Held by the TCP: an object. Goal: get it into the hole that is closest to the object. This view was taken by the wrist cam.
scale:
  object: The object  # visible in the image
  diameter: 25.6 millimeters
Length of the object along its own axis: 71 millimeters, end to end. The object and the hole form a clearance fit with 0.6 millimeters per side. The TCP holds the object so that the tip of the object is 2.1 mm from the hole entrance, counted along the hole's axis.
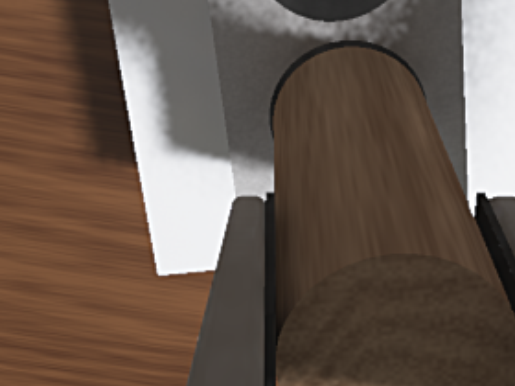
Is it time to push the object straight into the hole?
Yes. It's lined up and straight, so guide it straight in.
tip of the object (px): [350, 121]
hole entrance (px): [348, 116]
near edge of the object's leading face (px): [335, 48]
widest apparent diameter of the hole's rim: 158 px
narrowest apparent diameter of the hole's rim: 147 px
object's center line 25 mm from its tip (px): [362, 182]
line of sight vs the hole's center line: 21°
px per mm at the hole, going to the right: 6.0
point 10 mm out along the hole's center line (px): [352, 138]
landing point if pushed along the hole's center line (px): [349, 116]
